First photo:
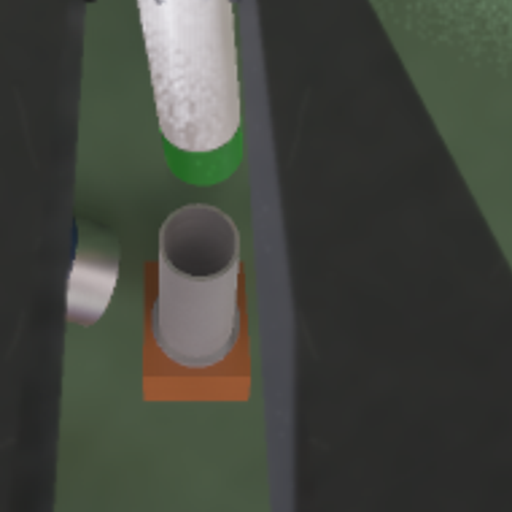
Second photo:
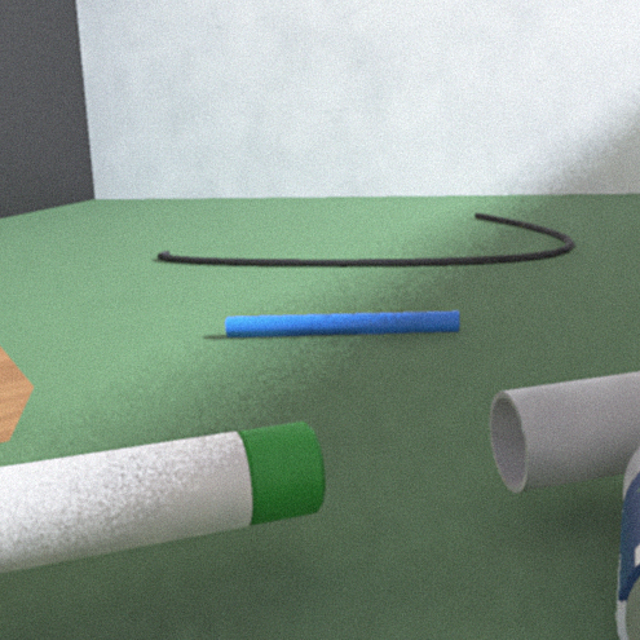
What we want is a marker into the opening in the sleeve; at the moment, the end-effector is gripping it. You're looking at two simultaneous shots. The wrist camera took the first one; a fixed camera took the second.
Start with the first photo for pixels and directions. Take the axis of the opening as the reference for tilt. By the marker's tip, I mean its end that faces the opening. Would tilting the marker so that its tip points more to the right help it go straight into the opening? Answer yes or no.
no

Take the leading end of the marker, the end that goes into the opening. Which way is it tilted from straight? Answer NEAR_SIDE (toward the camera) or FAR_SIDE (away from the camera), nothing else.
FAR_SIDE

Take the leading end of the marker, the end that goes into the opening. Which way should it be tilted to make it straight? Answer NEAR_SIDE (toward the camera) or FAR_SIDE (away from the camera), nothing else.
NEAR_SIDE

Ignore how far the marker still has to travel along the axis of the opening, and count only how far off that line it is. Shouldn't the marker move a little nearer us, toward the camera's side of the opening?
No

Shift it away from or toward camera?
Away
